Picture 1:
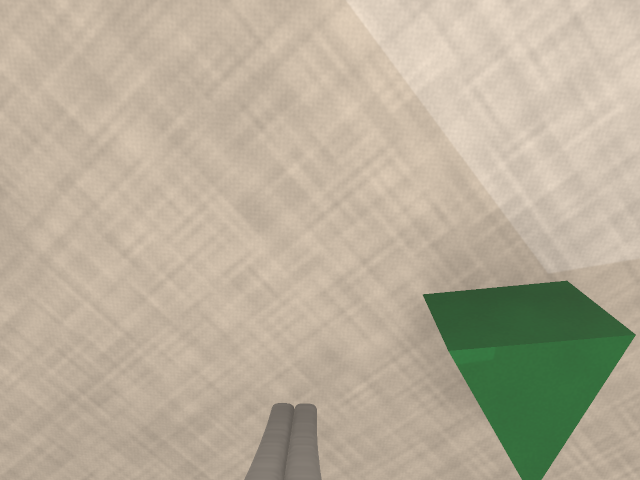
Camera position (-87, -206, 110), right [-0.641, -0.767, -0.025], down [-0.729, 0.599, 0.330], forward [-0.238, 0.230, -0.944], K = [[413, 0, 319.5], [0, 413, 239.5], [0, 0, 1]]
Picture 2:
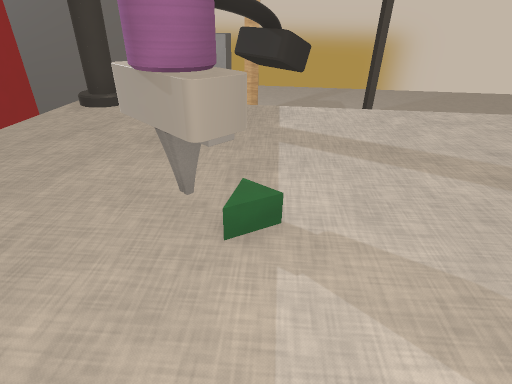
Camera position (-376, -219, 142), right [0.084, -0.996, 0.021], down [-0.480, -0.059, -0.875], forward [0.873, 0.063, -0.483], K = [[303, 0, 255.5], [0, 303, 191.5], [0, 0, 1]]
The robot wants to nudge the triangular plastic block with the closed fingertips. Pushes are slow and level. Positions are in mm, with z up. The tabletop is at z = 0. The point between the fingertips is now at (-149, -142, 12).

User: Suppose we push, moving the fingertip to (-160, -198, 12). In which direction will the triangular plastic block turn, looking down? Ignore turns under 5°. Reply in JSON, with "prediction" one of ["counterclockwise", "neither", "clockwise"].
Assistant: {"prediction": "clockwise"}
